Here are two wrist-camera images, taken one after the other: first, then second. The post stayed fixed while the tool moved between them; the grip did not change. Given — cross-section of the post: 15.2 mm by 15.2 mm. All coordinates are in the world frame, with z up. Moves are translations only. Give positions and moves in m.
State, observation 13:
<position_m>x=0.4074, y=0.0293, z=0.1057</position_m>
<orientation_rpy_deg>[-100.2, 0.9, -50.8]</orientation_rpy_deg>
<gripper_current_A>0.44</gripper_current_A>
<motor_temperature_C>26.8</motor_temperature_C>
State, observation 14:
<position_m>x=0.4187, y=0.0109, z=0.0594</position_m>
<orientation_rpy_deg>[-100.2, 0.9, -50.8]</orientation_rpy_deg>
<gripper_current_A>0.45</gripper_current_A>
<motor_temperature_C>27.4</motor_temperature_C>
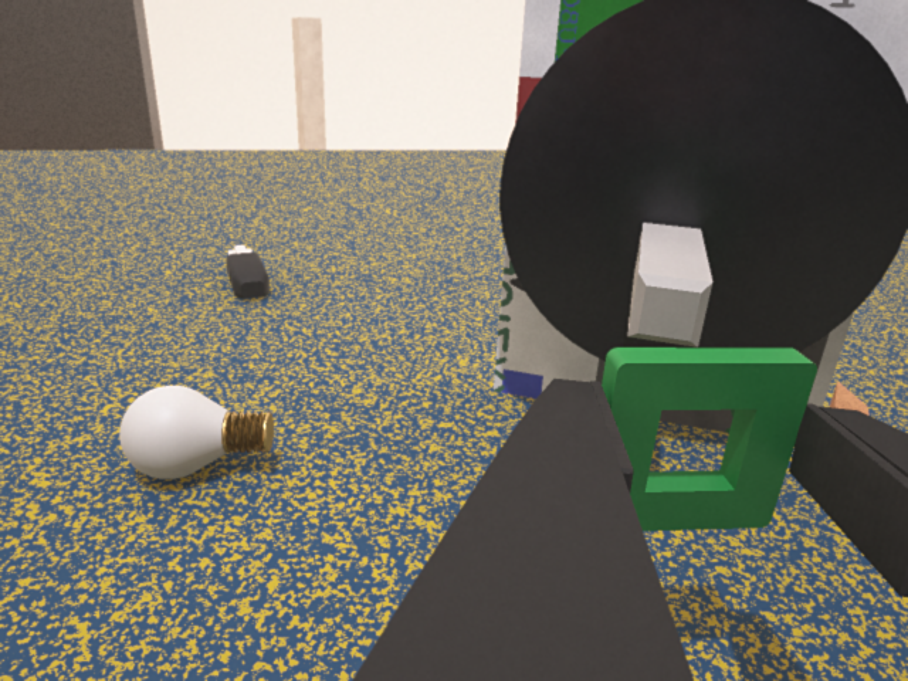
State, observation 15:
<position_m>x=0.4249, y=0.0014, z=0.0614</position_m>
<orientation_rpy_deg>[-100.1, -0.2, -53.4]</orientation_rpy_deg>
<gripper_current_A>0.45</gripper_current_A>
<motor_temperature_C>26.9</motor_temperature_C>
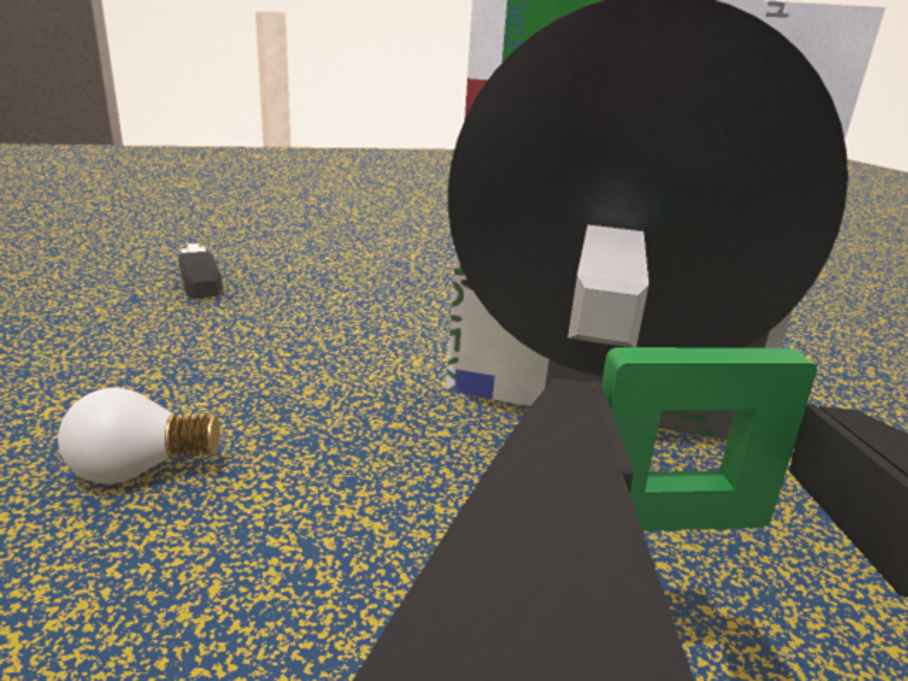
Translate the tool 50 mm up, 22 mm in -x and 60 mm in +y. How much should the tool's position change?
x=-0.0220, y=0.0600, z=0.0500
